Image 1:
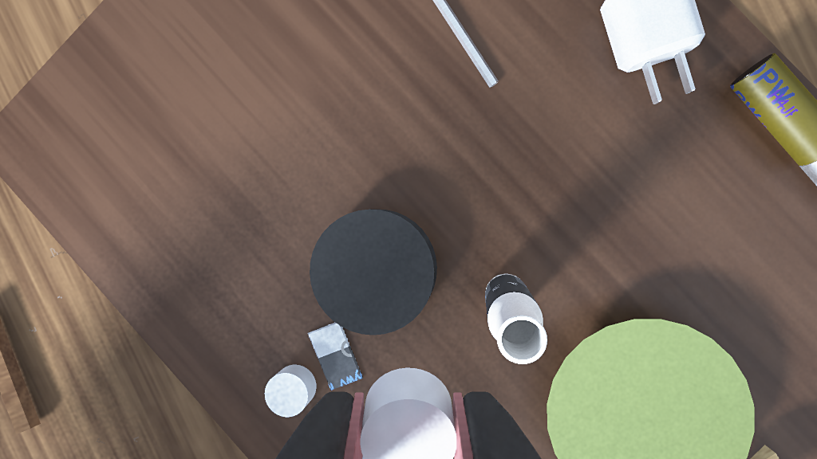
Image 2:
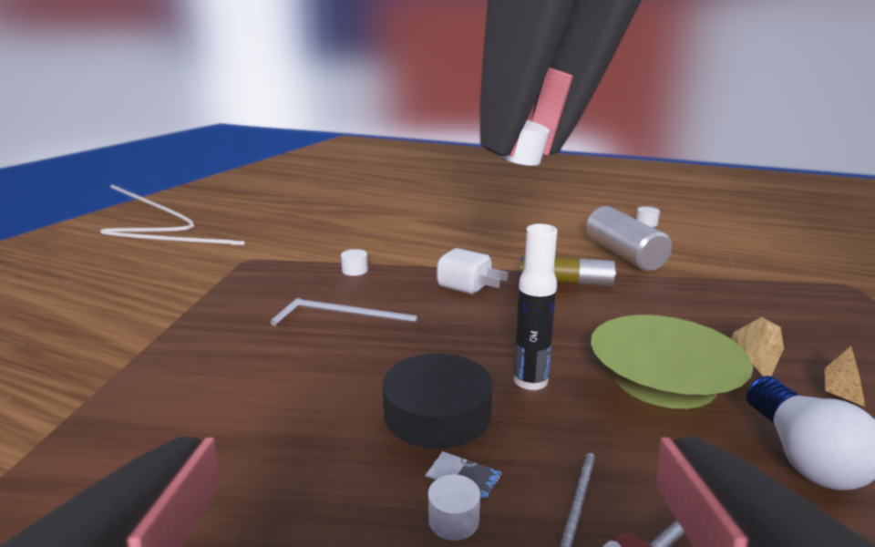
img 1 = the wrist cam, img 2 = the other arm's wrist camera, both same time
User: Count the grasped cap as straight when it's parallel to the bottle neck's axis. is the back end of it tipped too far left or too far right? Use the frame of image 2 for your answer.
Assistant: right
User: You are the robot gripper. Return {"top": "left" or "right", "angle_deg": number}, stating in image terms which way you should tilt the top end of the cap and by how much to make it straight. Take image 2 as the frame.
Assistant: {"top": "left", "angle_deg": 13}
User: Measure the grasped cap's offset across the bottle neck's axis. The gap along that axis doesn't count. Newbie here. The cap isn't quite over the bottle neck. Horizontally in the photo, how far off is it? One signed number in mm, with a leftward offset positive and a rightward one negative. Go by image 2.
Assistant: +12.7 mm
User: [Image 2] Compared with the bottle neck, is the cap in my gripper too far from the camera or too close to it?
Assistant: It's too close to the camera.
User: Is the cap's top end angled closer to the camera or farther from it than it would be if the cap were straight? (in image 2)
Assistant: It's angled closer to the camera.
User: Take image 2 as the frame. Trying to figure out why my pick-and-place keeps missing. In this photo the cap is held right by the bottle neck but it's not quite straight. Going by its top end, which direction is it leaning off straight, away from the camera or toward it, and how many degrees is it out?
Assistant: Toward the camera, 2°
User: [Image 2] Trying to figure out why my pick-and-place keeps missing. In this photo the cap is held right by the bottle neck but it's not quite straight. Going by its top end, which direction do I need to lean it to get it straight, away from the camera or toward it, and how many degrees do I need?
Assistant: Away from the camera, 2°
